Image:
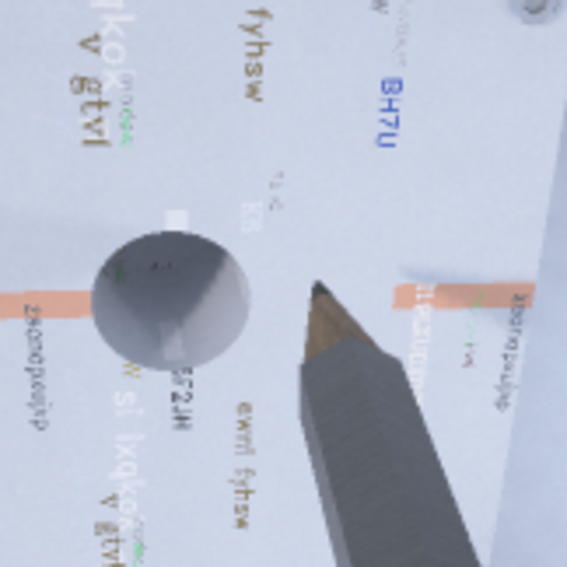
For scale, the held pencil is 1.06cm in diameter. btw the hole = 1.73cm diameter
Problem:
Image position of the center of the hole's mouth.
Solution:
[171, 303]

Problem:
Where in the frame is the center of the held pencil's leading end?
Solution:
[317, 285]

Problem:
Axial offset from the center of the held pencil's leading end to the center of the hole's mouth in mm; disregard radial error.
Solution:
11.9 mm

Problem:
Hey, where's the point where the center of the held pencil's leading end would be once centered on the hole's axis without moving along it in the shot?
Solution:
[183, 360]

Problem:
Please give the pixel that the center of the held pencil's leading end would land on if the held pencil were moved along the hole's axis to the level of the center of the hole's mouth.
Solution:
[298, 231]

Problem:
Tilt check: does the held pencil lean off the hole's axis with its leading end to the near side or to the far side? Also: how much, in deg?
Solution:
Far side, 7°

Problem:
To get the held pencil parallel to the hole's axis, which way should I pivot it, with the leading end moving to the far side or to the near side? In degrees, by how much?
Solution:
Near side, 7°

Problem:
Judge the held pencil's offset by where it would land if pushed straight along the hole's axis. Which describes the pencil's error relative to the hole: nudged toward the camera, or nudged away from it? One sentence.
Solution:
It's nudged toward the camera.

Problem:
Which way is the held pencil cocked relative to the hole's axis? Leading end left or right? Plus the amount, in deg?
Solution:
Right, 1°
